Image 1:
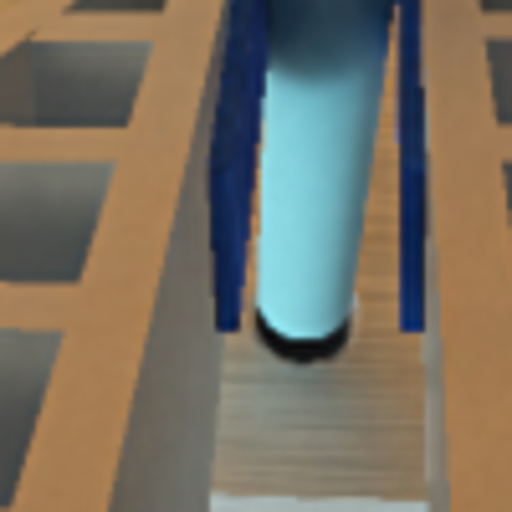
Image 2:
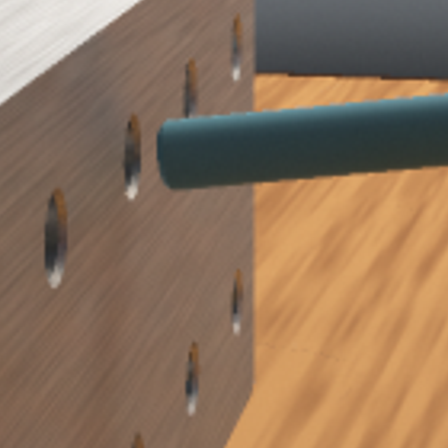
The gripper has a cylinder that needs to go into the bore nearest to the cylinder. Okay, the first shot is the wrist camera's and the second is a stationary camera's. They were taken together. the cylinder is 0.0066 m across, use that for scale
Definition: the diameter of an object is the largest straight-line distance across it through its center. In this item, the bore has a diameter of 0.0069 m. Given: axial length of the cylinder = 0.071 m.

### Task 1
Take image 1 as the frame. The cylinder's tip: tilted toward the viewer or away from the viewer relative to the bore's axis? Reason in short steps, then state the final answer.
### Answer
If it were straight, the cylinder would be seen about 29° from end-on
It's seen about 22° from end-on
Its rear end leans 29 - 22 = 7° toward the viewer, so its tip points away from the viewer
Answer: away

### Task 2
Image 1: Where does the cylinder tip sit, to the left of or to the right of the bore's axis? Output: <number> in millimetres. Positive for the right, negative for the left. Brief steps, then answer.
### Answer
Tip at [305, 298], bore at [304, 316]
Gap along the axis ≈ 2.8 mm
Pushed straight in, it lands at [303, 317]
Its miss has a component of 1.2 px to the left
Scale that way ≈ 14.09 px/mm
Offset = 1.2 / 14.09 = 0.1 mm
Answer: -0.1
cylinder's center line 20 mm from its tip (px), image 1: [315, 177]
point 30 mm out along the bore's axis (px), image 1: [323, 74]
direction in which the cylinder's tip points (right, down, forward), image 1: [-0.04, 0.52, 0.85]
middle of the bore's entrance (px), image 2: [132, 156]
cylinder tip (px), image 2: [162, 156]
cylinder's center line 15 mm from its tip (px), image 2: [322, 141]
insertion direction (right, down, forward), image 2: [-0.98, -0.03, 0.18]
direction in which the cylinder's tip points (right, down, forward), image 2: [-0.97, 0.09, 0.20]
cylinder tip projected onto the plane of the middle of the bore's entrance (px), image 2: [132, 155]
